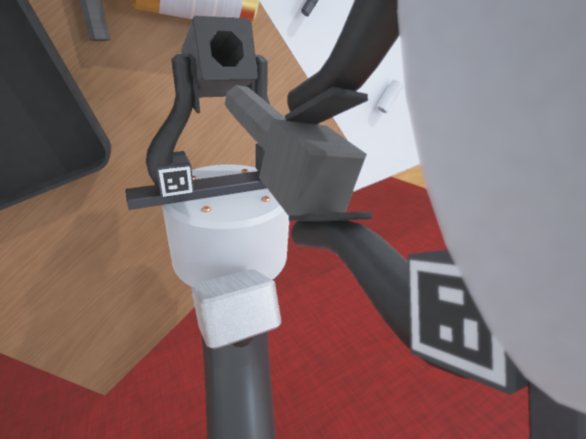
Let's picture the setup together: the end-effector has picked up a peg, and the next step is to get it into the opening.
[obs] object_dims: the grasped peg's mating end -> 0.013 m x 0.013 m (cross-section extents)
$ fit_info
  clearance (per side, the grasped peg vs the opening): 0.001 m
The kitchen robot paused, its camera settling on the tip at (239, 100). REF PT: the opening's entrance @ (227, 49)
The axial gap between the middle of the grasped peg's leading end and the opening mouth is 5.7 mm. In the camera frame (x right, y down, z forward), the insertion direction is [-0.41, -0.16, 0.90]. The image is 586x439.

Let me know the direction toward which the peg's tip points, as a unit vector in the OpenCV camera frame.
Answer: [-0.42, -0.55, 0.73]

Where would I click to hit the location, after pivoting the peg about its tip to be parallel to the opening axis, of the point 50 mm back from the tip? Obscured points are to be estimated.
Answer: (281, 75)

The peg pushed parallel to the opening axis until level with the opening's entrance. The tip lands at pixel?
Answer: (236, 102)

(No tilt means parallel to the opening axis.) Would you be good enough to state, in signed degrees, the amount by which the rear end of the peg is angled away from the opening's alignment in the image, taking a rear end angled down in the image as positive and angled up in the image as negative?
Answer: +24°

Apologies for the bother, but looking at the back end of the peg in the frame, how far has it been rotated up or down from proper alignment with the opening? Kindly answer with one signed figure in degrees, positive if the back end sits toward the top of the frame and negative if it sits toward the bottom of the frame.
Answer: -24°

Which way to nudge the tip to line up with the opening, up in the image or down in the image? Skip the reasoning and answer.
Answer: up

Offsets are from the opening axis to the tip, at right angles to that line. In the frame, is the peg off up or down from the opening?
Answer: down

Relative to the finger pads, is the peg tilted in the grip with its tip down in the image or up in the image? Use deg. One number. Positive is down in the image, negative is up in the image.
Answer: -34

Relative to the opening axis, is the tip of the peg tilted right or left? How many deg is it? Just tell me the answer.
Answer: left, 3 degrees
